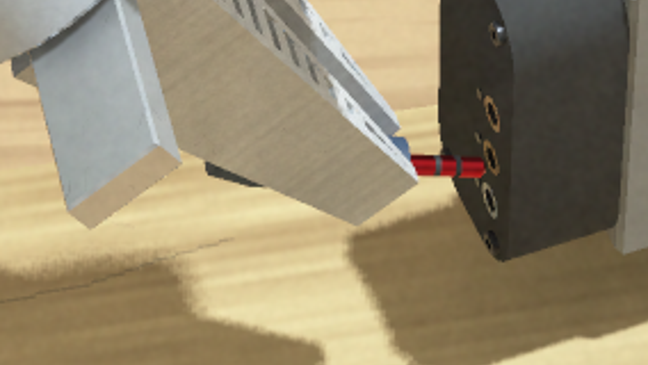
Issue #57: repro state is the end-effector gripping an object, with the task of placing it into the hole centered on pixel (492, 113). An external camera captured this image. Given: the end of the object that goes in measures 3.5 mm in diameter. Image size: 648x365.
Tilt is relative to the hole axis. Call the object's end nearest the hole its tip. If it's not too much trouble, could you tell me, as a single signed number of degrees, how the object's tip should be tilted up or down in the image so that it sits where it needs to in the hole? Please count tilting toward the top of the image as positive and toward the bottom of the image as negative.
+18°
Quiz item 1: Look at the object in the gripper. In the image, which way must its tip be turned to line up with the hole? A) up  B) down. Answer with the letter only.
A
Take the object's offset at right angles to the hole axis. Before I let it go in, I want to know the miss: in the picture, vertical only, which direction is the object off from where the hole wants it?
Down
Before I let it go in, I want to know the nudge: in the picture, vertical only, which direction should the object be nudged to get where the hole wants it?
Up
